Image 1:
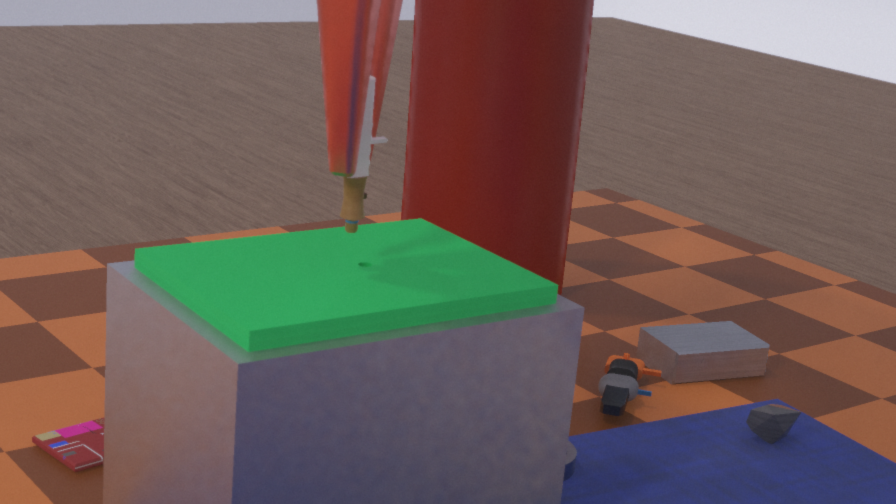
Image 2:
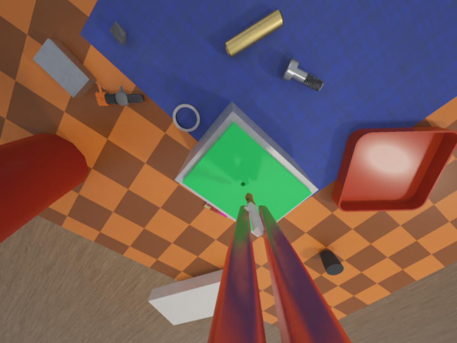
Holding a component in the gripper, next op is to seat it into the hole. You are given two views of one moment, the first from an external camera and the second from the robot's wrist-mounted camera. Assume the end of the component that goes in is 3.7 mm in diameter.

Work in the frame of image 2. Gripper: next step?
Swing the component's rear end 4 deg left, pivoting on its leading end. Move the component 3.3 mm left and 4.5 mm closer to the camera. Then slide it straight in.
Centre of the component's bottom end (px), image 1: [351, 231]
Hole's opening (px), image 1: [365, 264]
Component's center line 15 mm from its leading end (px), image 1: [354, 182]
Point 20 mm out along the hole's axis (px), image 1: [370, 199]
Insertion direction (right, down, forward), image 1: [-0.09, 0.95, 0.29]
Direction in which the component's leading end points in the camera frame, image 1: [-0.09, 0.93, 0.36]
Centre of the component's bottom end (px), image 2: [248, 194]
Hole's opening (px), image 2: [243, 184]
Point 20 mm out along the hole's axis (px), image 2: [244, 196]
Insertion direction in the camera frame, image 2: [0.00, -0.45, 0.90]
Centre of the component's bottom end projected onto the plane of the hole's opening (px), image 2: [247, 187]
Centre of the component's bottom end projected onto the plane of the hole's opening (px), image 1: [348, 266]
